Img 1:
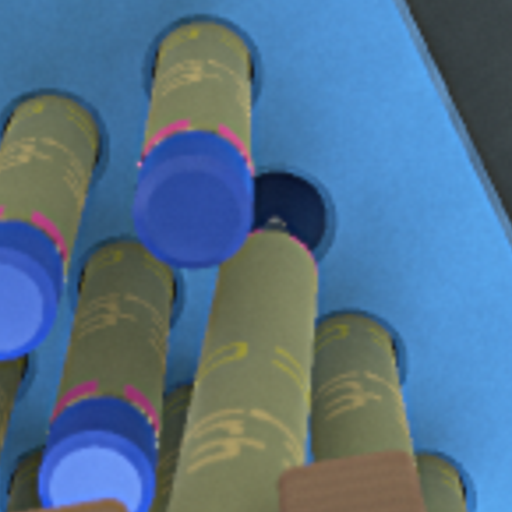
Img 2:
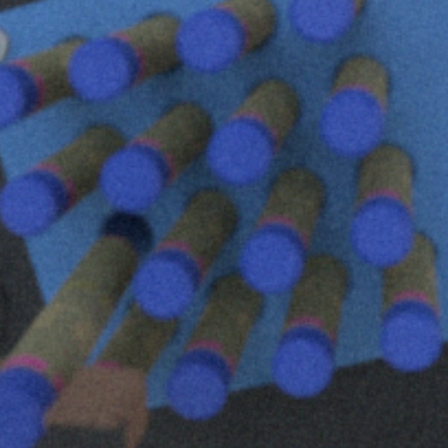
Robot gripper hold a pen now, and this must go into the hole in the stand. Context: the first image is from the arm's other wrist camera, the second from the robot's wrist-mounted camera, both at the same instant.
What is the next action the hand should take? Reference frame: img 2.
Swing the pen's back end 3.6° to the left, pivoting on its leading end. Then guide it straight in.
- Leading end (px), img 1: (275, 221)
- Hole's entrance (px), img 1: (277, 221)
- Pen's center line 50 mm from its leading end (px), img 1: (248, 418)
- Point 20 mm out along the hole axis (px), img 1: (281, 285)
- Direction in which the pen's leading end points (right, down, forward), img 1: [0.07, -0.27, 0.96]
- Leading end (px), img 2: (127, 238)
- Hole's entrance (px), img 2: (126, 237)
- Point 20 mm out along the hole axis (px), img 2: (101, 265)
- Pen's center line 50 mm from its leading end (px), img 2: (76, 317)
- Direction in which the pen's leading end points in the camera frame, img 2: [-0.04, -0.06, 1.00]
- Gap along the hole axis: 0.2 mm
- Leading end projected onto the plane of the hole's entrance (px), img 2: (127, 238)
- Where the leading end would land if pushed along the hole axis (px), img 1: (275, 221)
